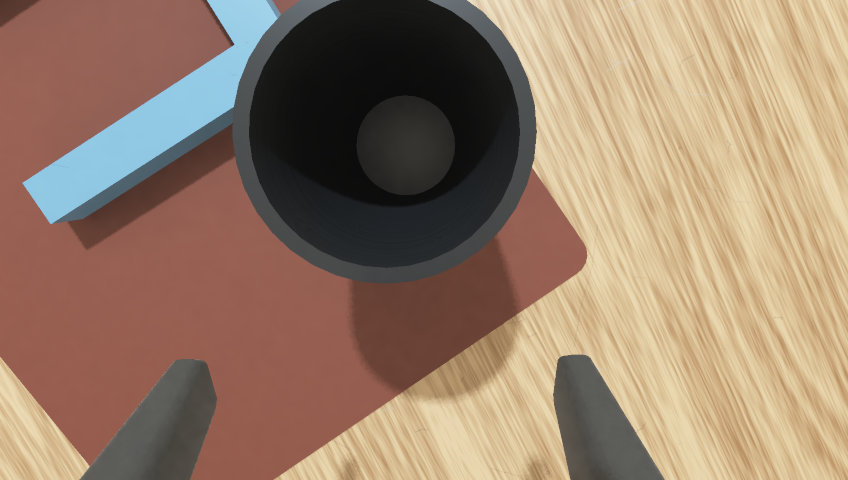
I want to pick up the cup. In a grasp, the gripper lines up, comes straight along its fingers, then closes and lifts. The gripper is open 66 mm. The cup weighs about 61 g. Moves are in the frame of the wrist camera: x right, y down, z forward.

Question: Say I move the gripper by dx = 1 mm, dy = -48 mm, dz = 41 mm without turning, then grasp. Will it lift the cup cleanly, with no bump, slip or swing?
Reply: Yes.

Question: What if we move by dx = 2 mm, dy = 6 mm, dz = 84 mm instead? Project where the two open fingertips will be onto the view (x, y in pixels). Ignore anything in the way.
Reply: [306, 342] and [507, 340]

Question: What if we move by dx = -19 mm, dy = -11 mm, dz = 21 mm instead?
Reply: [163, 310] and [452, 306]

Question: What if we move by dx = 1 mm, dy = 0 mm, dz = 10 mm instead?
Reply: [234, 372] and [551, 368]

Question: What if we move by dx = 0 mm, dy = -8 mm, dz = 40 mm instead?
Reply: [265, 316] and [521, 313]

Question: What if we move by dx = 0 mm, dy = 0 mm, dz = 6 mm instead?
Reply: [222, 374] and [548, 371]

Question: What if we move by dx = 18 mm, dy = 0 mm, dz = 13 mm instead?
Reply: [318, 368] and [629, 364]

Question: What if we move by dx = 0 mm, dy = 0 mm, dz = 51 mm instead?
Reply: [276, 338] and [515, 336]

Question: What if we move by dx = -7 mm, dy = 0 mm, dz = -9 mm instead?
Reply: [153, 393] and [523, 389]
